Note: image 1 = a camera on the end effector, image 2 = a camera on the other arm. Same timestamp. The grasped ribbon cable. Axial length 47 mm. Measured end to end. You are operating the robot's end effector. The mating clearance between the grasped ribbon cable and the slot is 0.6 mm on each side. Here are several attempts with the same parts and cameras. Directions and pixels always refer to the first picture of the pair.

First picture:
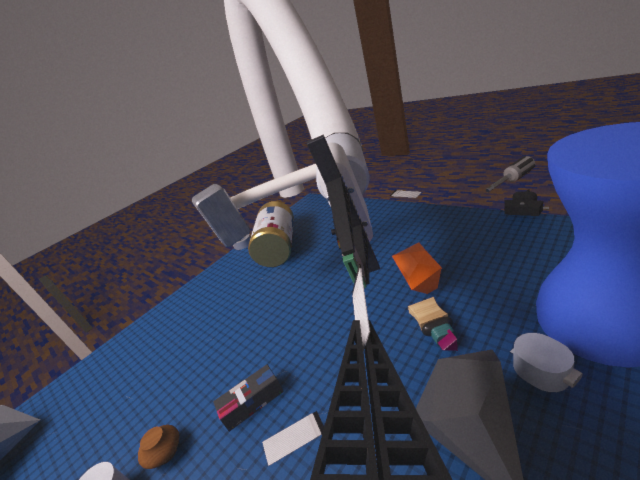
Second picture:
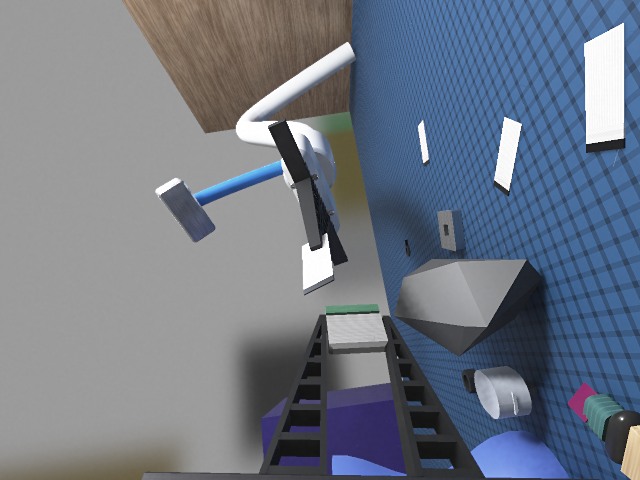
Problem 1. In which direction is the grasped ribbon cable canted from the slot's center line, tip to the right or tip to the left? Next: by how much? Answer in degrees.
0°
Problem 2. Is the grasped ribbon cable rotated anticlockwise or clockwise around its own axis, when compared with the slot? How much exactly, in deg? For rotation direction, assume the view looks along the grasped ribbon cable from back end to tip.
31° clockwise
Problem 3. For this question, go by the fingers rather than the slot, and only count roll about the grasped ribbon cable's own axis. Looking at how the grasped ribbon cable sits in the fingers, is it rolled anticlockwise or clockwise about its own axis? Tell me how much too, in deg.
9° clockwise

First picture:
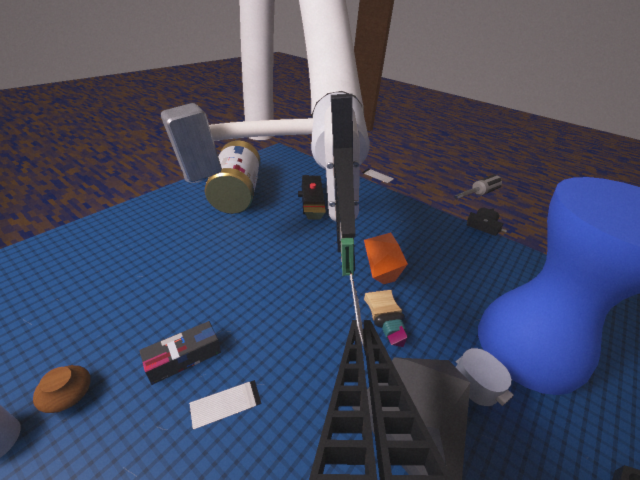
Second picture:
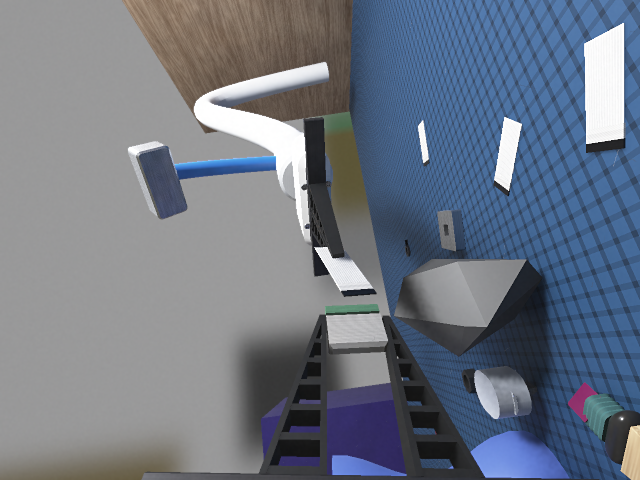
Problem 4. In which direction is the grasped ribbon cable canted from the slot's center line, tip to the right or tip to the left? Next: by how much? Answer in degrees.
2° left
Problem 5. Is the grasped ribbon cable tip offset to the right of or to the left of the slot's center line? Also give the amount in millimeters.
2.2 mm right
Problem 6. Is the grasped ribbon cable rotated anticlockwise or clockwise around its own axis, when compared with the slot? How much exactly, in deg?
11° anticlockwise
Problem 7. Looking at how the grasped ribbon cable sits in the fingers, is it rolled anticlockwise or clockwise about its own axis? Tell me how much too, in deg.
14° anticlockwise

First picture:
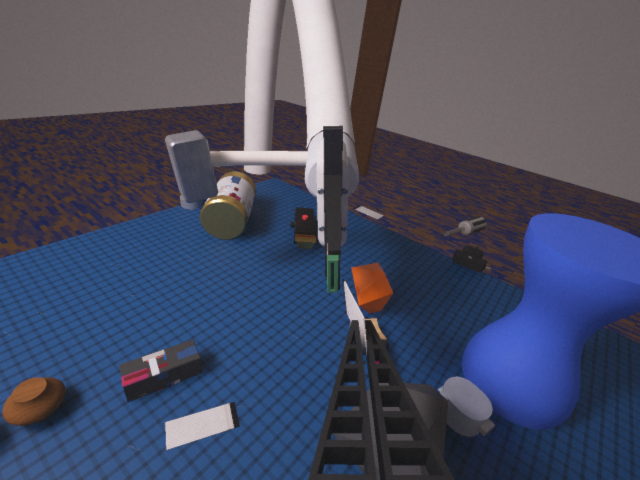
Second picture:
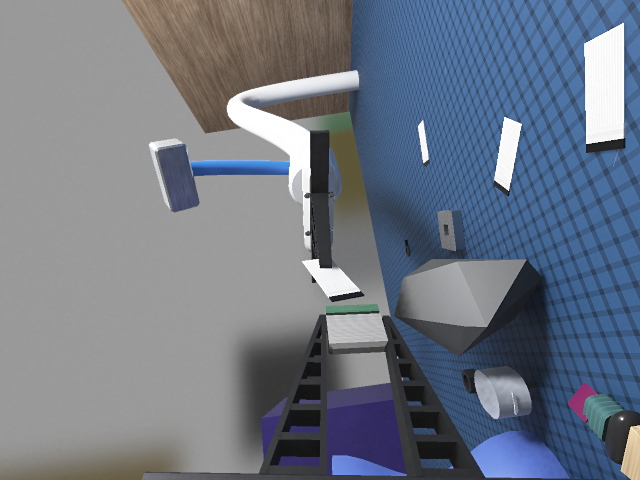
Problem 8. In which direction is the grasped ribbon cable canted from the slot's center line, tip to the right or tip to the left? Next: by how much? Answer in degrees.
9° left
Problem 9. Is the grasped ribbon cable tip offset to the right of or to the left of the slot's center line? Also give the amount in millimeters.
6.4 mm right
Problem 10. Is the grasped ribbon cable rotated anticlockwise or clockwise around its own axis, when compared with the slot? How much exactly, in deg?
5° anticlockwise
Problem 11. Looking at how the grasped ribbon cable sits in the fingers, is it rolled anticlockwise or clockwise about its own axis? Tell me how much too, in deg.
6° anticlockwise

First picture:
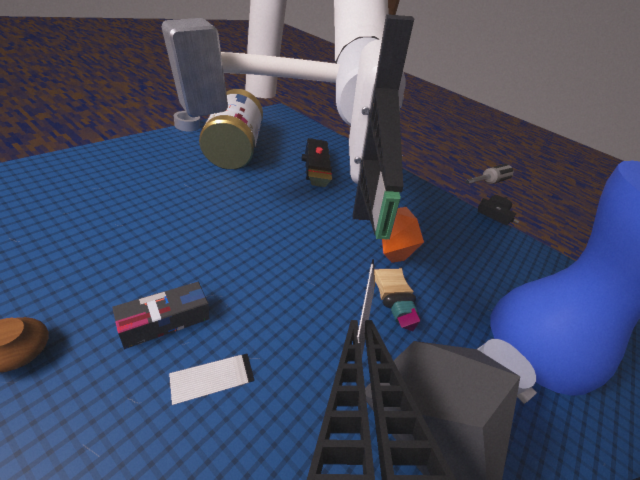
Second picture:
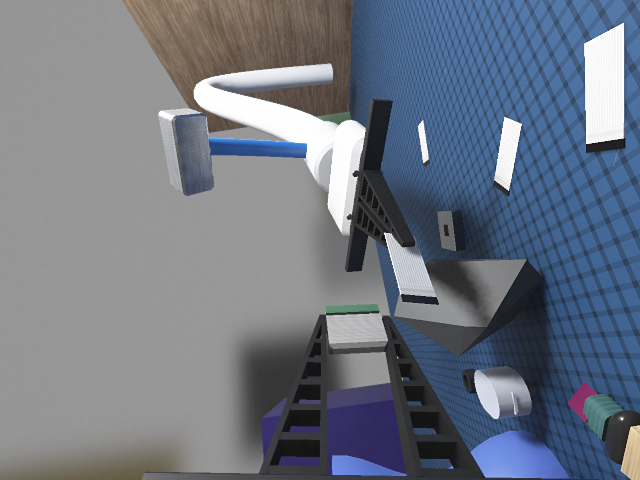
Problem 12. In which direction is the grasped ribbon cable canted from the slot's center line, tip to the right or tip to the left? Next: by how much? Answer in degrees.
12° right
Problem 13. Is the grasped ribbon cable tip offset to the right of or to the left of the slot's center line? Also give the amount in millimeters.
10.7 mm left
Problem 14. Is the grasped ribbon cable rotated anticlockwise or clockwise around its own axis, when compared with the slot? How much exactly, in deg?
12° anticlockwise
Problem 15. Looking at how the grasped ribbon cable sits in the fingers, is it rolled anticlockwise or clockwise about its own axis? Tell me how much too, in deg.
7° anticlockwise

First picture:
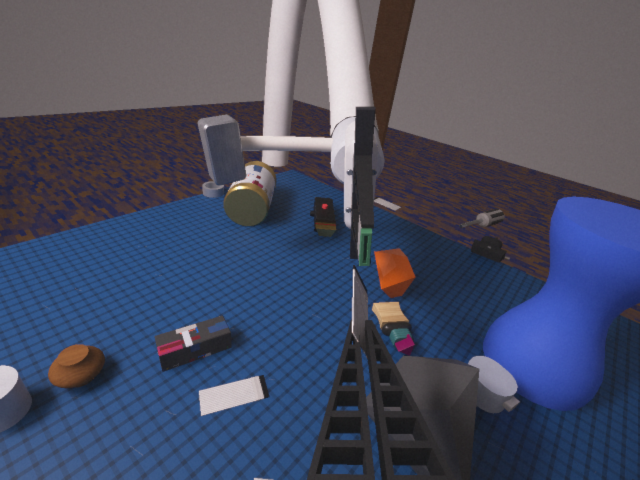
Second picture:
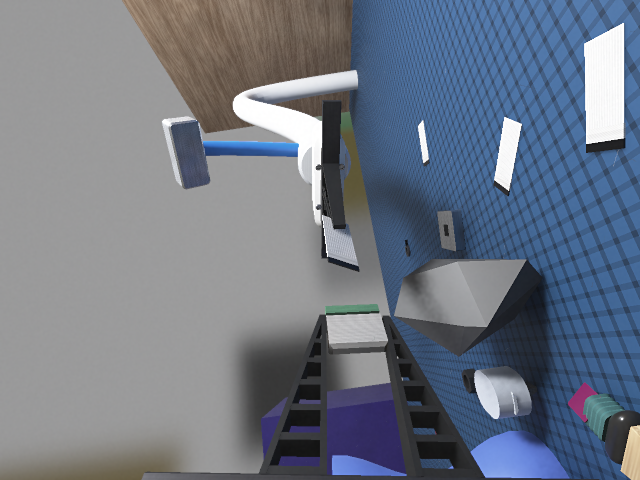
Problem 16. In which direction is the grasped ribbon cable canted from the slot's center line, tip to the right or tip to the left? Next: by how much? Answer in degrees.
3° right
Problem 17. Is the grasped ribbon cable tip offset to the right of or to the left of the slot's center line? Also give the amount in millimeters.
4.6 mm left
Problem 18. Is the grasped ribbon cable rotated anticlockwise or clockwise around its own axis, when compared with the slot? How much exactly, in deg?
24° anticlockwise
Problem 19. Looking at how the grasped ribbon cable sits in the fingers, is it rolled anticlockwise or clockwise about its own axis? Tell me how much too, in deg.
24° anticlockwise
